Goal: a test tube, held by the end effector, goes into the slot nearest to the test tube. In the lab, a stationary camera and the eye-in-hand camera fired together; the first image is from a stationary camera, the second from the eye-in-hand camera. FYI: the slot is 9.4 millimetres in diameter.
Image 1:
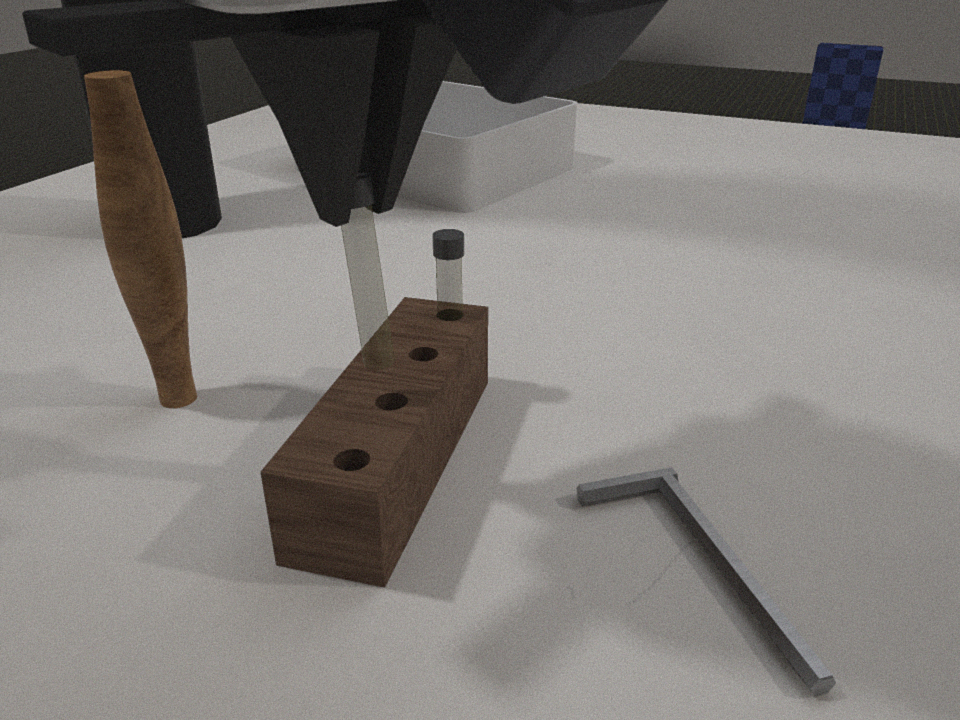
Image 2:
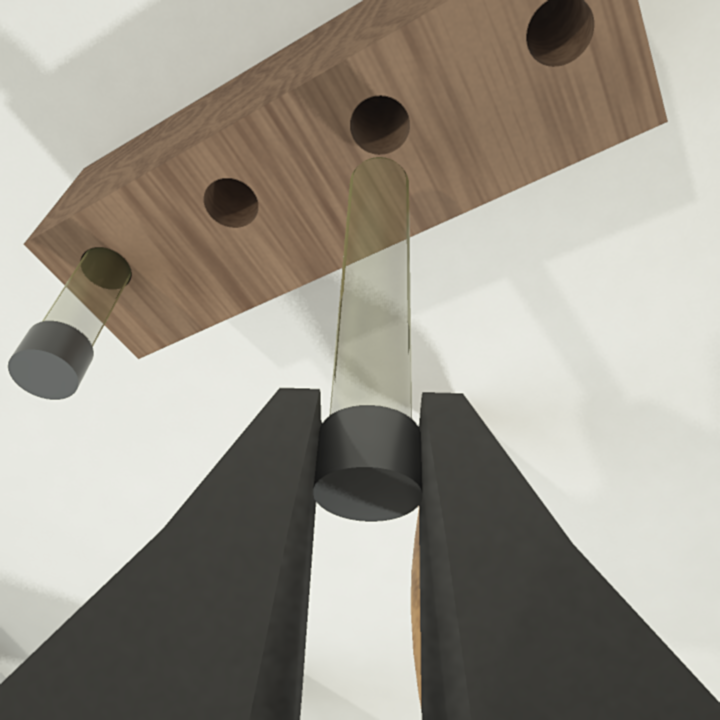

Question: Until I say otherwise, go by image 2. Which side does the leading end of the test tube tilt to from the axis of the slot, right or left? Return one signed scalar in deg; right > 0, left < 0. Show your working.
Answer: Leading end at x=379, y=180
50 mm back along its center line: x=368, y=477
If it were straight, that would be at x=372, y=434
The difference has a component of 3.3 px left
At about 10.76 px/mm, that's 3.3 / 10.76 = 0.3 mm
Its tail end leans asin(0.3 / 50) = 0° that way
Answer: 0

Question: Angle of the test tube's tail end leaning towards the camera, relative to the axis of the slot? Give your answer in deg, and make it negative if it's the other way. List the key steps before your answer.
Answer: If it were straight, the test tube would be seen about 26° from end-on
It's seen about 34° from end-on
Its tail end leans 34 - 26 = 8° farther from the camera, so its leading end points closer to the camera
Answer: -8

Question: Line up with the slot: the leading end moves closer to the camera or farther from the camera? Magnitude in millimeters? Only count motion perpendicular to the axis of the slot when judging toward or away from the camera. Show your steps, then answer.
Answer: Image 2: leading end at x=379, y=180, slot at x=379, y=125
Image 1: leading end at x=379, y=364, slot at x=391, y=401
Let g be the gap along the axis, d the offset away from image 2's camera, and s the offset to the right in image 2
s ≈ 0.2 mm
In image 2 it looks 7.6 mm out along the axis: 0.37 g + 0.93 d = 7.6
In image 1 it looks 10.5 mm out along the axis: 0.85 g + 0.42 d - 0.33 s = 10.5
Solving: g = 10.4 mm, d = 4.0 mm
Answer: Closer, 4.0 mm
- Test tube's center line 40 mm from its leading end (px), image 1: x=357, y=223
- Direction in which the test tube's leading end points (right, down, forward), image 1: [0.09, 0.91, 0.40]
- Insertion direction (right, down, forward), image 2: [0.03, -0.66, 0.75]
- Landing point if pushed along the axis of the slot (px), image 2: x=380, y=150
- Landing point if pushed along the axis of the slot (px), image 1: x=382, y=396
